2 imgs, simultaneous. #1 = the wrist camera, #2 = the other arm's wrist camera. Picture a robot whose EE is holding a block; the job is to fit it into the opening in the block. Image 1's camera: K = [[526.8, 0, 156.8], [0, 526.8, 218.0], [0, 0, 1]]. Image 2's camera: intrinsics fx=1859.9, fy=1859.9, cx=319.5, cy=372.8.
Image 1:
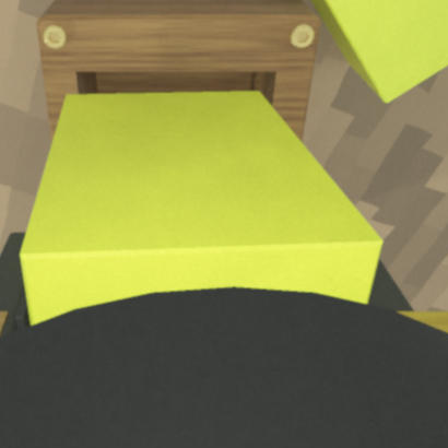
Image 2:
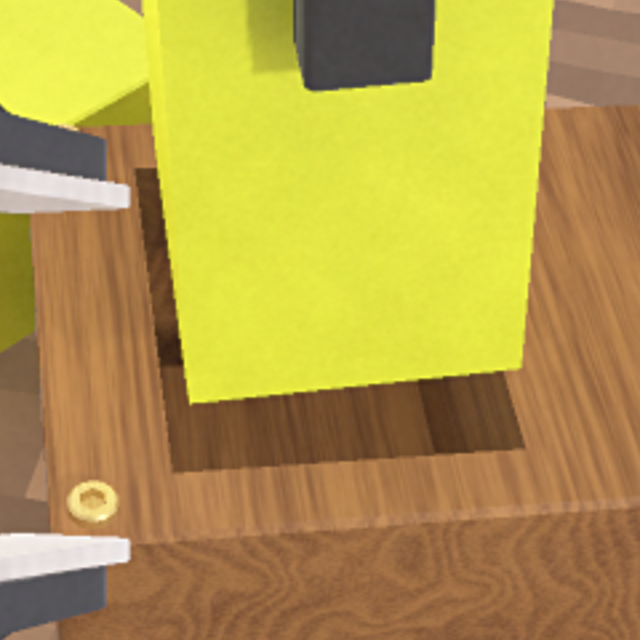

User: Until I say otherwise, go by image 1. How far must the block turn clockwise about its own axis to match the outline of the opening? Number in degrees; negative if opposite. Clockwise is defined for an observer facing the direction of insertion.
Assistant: 0
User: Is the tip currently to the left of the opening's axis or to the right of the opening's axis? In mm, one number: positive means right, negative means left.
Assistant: -3.8
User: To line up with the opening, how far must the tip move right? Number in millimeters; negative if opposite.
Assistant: 3.8
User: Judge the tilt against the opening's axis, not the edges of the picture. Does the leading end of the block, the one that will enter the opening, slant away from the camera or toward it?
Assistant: away
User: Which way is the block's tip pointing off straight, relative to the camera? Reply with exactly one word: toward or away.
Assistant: away
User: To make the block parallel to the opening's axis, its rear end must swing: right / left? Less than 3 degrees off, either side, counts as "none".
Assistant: left
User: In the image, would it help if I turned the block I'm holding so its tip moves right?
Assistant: Yes
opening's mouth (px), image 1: [174, 143]
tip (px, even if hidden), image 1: [163, 160]
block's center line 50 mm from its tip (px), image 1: [179, 248]
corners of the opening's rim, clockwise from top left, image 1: [75, 71], [276, 71], [260, 205], [88, 205]
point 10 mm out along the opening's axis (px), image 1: [175, 157]
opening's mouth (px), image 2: [318, 300]
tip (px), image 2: [325, 252]
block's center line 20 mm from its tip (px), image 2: [323, 133]
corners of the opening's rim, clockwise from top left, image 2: [134, 168], [440, 155], [526, 449], [172, 473]
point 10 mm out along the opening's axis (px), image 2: [323, 249]
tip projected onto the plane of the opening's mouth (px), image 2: [318, 319]
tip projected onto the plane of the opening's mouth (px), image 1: [163, 142]
